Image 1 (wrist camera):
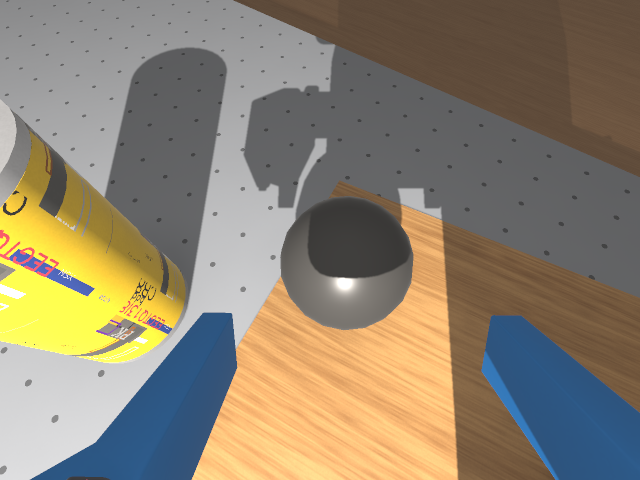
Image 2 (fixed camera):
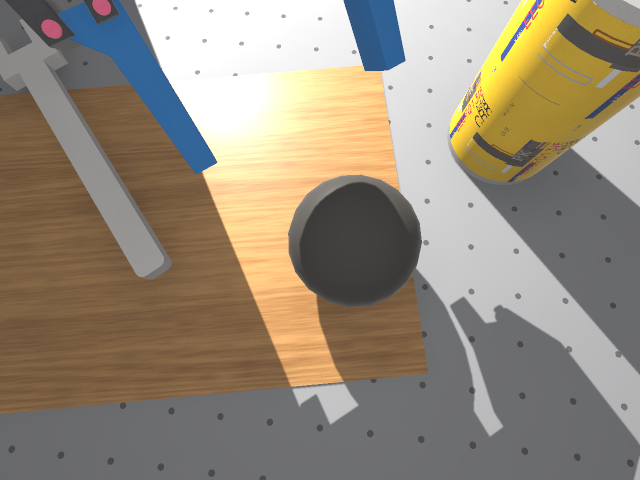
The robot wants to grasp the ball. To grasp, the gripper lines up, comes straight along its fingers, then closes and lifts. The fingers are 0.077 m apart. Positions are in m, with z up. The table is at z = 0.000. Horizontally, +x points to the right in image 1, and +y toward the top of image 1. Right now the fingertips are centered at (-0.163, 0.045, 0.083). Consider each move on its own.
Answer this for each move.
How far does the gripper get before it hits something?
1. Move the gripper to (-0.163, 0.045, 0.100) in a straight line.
All the way
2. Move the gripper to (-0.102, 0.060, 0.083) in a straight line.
All the way
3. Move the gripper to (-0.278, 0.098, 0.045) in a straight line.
About 0.054 m
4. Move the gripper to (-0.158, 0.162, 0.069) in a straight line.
All the way
